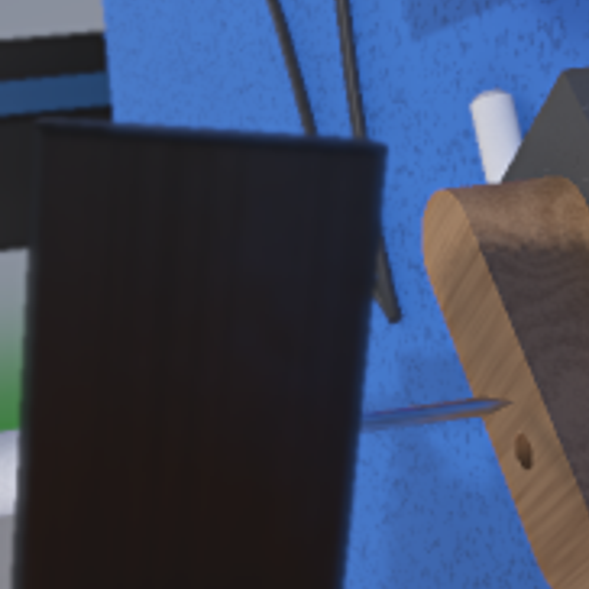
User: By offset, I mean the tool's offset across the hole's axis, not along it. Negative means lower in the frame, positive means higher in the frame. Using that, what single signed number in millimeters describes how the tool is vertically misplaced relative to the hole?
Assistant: +7 mm

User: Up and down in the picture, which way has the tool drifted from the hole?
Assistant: Up

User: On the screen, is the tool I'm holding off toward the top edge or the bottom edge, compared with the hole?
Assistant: top

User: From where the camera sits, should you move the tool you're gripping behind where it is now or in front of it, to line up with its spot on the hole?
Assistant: Behind

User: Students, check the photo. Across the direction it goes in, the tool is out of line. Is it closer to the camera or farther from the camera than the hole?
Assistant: Closer
